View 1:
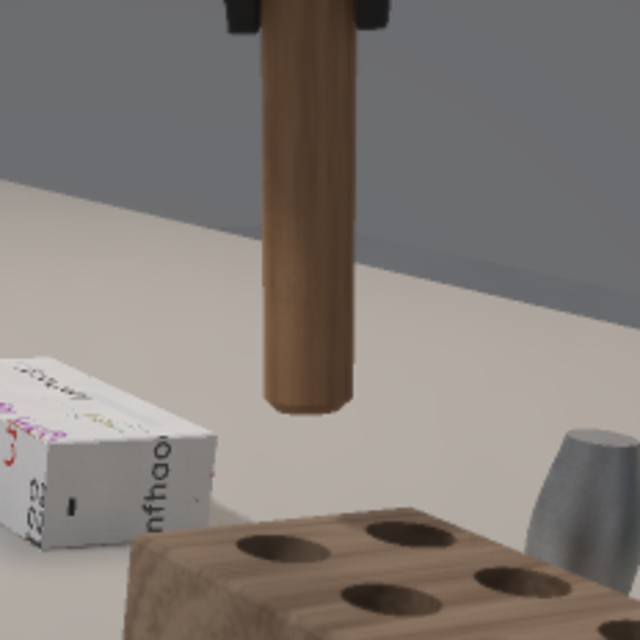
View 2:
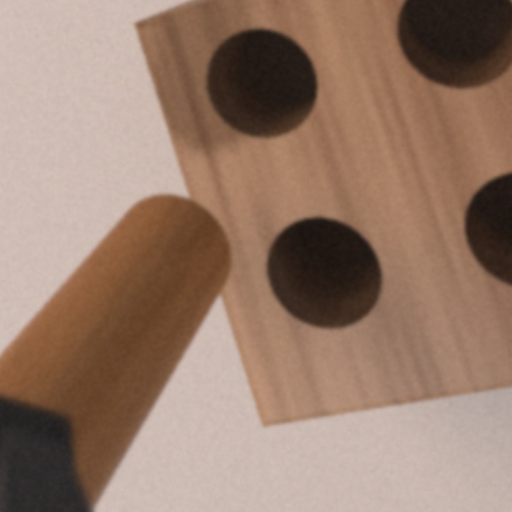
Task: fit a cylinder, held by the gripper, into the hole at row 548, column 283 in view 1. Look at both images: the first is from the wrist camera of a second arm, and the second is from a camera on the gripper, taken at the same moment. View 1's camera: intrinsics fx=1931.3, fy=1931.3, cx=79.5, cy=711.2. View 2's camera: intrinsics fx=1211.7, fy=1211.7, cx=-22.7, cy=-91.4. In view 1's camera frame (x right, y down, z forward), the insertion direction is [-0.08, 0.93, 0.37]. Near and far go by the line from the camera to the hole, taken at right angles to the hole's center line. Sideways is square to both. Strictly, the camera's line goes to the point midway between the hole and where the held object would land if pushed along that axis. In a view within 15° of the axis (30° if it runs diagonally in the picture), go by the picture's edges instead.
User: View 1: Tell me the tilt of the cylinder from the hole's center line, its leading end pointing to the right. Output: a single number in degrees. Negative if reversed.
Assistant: +7
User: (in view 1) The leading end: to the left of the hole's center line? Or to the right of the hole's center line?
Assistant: right
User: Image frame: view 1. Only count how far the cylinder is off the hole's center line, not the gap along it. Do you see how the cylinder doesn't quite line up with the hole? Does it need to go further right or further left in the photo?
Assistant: It needs to go further left.
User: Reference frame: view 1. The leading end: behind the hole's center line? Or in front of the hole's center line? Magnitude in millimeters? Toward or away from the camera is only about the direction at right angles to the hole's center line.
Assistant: 17 mm behind
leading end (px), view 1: (308, 408)
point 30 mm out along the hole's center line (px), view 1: (305, 363)
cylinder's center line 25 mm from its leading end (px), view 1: (308, 254)
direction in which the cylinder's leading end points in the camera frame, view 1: [0.04, 0.94, 0.34]
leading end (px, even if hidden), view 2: (177, 245)
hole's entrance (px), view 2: (323, 272)
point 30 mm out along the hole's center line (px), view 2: (294, 350)
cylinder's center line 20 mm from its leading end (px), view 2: (129, 311)
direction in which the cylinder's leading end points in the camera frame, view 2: [0.42, -0.12, 0.90]
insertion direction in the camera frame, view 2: [0.37, -0.02, 0.93]
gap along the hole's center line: 19 mm
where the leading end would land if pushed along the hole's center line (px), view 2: (207, 207)
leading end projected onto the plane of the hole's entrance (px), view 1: (294, 521)
